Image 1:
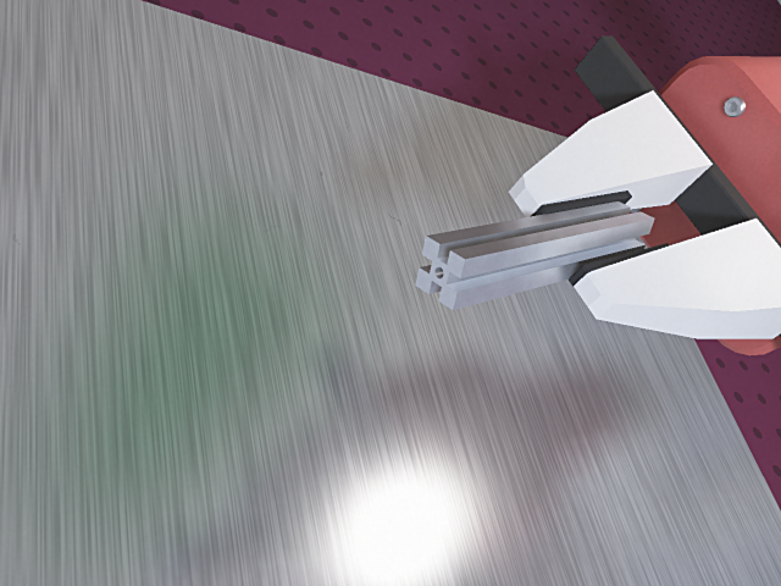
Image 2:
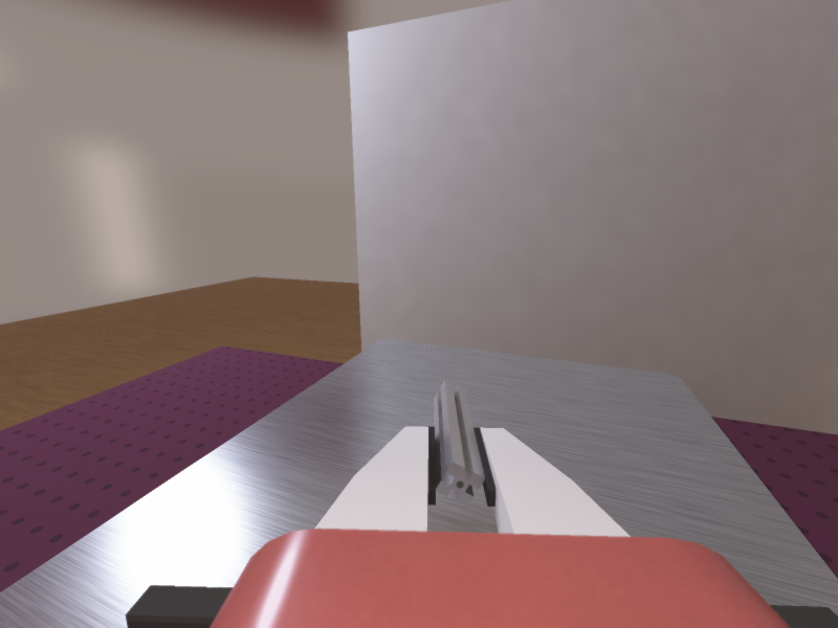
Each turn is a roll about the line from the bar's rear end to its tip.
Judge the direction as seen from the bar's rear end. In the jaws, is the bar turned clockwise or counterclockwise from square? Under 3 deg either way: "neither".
Clockwise
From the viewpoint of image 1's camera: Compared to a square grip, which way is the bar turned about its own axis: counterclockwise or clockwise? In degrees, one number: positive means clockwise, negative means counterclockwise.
-28.2
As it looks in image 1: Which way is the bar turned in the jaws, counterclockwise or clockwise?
Counterclockwise
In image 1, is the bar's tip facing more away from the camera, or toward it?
Toward
